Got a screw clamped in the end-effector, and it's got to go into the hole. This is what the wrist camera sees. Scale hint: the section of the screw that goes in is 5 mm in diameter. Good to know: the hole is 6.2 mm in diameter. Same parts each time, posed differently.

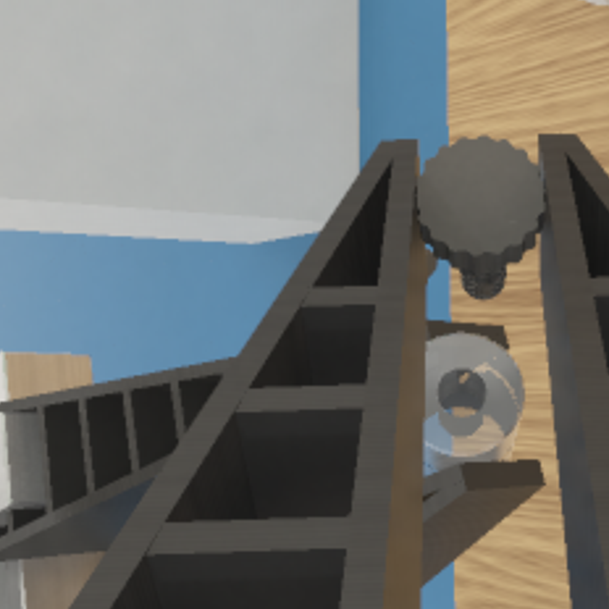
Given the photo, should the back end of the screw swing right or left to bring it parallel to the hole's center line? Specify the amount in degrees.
right, 2°
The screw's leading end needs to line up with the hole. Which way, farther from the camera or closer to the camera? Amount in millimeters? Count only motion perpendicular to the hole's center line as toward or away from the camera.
closer, 6.4 mm
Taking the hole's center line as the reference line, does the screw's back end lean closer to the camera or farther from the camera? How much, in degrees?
farther, 1°
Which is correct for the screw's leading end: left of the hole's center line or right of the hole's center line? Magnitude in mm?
right, 1.8 mm
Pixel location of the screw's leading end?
(483, 279)
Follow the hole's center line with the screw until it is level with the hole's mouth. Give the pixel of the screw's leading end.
(478, 343)

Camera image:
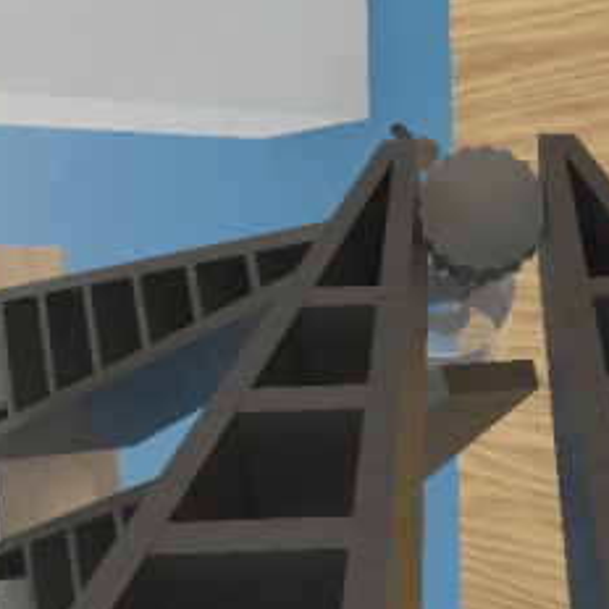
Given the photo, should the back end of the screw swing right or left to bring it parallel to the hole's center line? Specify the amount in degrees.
left, 2°
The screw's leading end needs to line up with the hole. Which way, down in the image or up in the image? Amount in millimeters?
down, 1.2 mm
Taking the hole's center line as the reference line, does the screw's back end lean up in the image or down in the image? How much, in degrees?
0°
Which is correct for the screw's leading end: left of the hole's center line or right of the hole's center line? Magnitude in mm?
right, 3.0 mm
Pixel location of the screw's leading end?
(471, 268)
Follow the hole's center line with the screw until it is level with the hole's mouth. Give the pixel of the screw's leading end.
(471, 275)

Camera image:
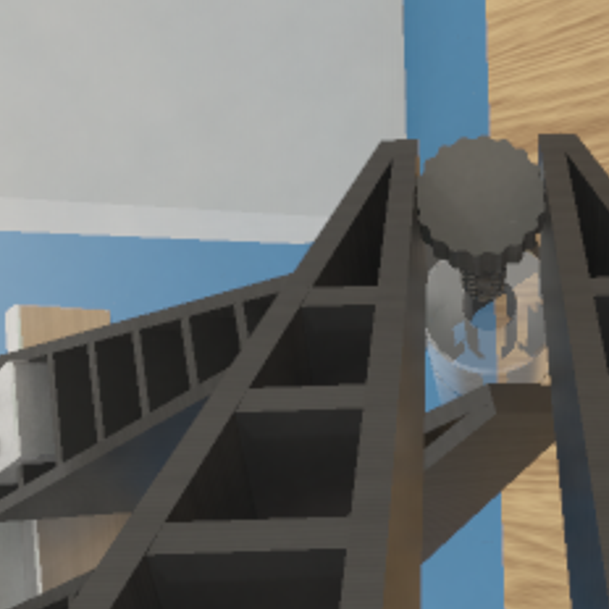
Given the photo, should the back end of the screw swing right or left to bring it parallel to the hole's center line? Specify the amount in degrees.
left, 1°
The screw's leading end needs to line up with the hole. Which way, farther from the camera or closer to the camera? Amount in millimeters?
closer, 1.0 mm
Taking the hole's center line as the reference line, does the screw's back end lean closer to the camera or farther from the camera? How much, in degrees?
farther, 1°
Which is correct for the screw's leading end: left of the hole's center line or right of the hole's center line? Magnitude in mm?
left, 0.5 mm
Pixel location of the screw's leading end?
(483, 279)
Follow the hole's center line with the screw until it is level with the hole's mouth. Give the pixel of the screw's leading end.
(484, 295)

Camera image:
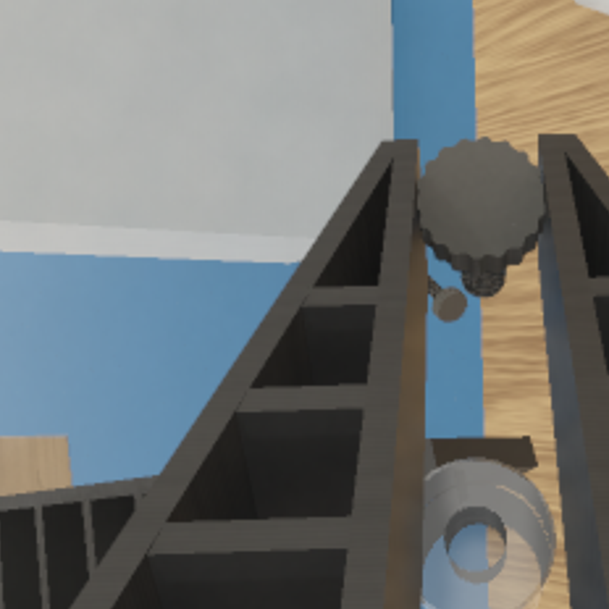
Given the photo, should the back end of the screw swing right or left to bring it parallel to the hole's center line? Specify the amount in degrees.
0°
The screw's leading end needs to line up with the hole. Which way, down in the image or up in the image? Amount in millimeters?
down, 27.1 mm
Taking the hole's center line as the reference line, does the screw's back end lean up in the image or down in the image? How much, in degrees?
down, 1°
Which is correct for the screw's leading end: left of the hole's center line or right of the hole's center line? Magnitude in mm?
right, 0.9 mm
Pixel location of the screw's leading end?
(483, 277)
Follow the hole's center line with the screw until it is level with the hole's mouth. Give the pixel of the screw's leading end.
(483, 278)

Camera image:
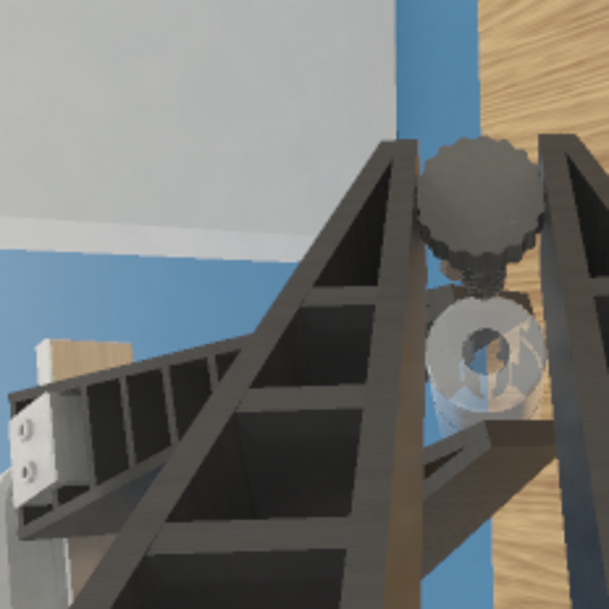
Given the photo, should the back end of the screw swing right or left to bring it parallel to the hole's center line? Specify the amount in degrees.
0°
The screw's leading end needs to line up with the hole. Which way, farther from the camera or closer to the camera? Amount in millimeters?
0.0 mm
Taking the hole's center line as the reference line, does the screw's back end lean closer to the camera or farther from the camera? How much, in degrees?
0°
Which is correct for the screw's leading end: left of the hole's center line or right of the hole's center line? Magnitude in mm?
0.0 mm
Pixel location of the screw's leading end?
(483, 279)
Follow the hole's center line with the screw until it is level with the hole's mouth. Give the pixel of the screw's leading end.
(486, 351)

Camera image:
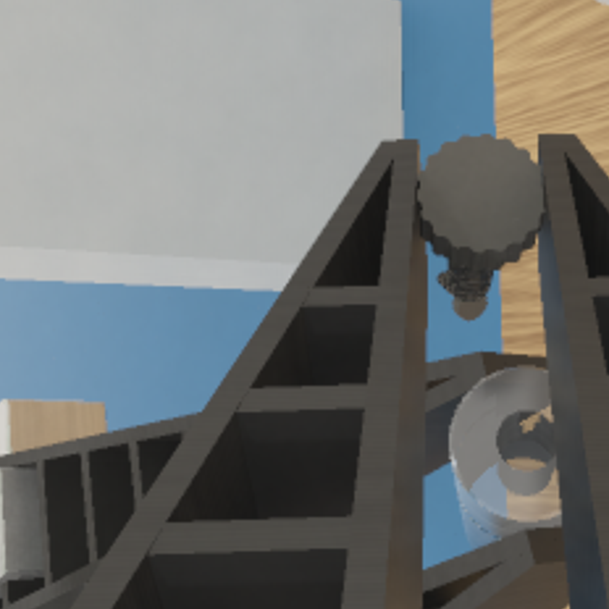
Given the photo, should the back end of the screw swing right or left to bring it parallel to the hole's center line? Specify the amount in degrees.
left, 5°
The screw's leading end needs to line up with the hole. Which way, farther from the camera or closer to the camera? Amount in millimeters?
closer, 17.2 mm
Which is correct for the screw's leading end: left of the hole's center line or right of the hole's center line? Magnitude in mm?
left, 5.6 mm
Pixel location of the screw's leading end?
(468, 282)
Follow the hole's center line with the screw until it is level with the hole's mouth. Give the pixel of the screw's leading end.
(468, 283)

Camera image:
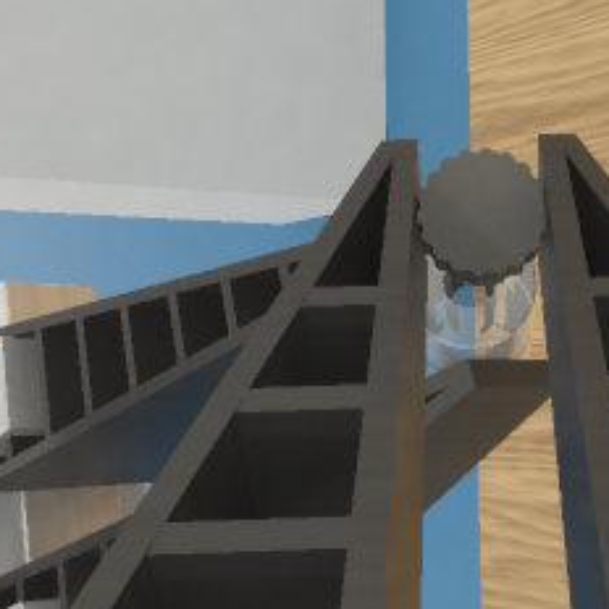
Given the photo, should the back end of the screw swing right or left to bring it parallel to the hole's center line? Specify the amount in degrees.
left, 2°
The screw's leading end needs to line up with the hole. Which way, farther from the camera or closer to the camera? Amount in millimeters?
farther, 1.1 mm
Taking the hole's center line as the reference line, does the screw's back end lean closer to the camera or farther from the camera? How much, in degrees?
closer, 7°
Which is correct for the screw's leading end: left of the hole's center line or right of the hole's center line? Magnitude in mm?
right, 0.9 mm
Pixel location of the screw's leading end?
(476, 265)
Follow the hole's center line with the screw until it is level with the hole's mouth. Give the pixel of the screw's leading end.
(477, 290)

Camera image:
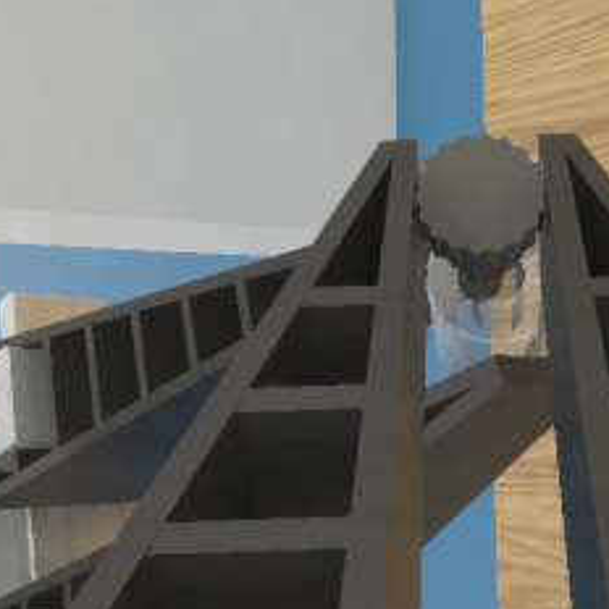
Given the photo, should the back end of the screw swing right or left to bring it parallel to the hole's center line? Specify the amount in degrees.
left, 1°
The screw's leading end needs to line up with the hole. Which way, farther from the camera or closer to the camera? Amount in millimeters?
farther, 1.9 mm
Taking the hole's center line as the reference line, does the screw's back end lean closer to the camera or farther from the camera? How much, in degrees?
farther, 1°
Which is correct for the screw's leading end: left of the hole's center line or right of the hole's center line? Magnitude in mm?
left, 1.9 mm
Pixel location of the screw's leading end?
(479, 281)
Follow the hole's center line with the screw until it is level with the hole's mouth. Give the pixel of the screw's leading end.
(480, 291)
